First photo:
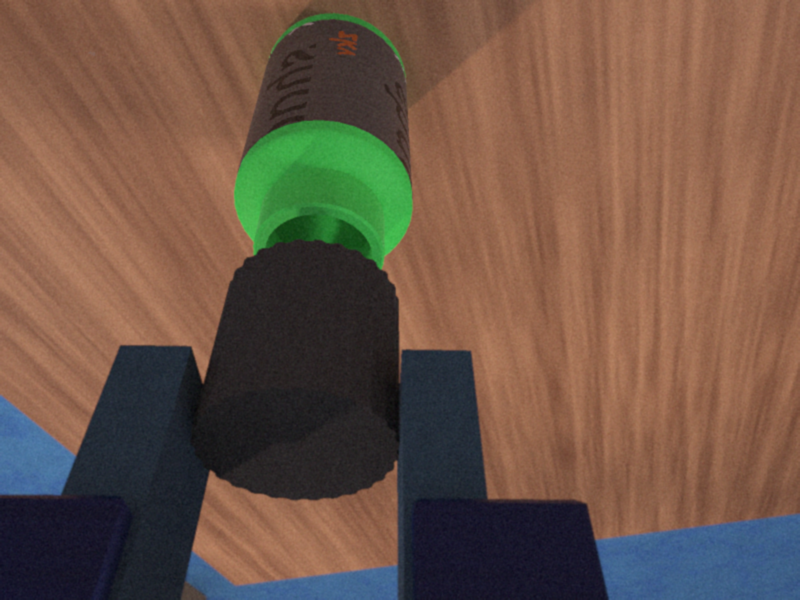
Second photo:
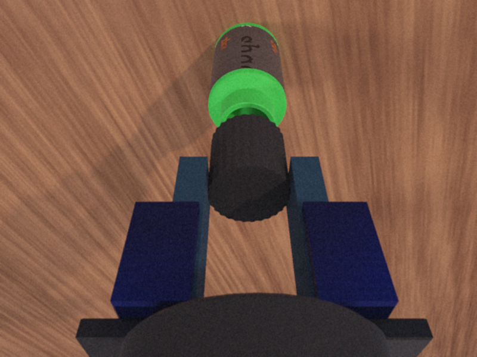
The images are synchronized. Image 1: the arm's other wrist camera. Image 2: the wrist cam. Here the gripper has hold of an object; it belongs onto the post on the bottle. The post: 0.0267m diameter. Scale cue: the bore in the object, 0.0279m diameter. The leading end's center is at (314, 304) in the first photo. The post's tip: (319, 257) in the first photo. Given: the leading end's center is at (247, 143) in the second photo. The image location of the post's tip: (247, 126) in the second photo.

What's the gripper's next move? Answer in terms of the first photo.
It's lined up and straight, so push it straight on.
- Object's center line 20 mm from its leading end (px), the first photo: (304, 389)
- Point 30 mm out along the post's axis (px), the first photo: (307, 373)
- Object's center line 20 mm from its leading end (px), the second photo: (248, 174)
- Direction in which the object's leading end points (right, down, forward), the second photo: [0.00, -0.71, 0.71]
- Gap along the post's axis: 13.2 mm
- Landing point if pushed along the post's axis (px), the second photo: (247, 126)
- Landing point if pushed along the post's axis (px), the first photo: (319, 258)
